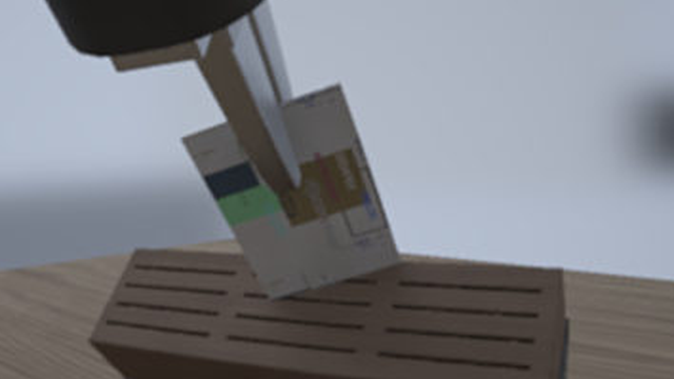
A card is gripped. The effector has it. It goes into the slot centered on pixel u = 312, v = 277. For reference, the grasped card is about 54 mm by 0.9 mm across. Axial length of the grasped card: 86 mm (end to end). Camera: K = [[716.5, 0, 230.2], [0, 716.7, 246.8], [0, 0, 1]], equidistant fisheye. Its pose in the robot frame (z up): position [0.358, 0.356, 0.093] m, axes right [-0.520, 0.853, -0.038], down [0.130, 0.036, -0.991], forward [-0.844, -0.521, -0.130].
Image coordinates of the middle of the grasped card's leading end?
(335, 281)

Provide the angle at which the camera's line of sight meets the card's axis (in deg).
43

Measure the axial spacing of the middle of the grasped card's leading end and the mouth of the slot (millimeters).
1

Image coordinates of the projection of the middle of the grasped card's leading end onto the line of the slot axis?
(311, 276)

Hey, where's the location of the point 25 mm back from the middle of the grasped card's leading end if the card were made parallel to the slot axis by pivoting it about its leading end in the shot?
(316, 241)

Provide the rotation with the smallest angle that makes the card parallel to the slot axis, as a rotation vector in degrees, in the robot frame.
[0, 3, 0]

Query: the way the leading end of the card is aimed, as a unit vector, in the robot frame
[-0.66, 0.00, -0.75]

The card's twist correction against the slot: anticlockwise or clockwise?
The twist correction is clockwise.

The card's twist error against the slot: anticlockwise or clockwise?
The twist error is anticlockwise.

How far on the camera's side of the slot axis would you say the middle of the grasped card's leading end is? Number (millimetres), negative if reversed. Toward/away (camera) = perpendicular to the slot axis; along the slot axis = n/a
8

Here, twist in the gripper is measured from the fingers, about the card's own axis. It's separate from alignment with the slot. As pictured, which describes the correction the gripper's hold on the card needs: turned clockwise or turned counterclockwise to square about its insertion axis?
It needs to be turned clockwise.

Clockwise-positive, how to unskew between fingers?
+15°

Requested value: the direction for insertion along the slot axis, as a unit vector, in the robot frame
[-0.70, 0.00, -0.72]

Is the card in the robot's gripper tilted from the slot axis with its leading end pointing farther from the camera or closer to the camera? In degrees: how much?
2° closer
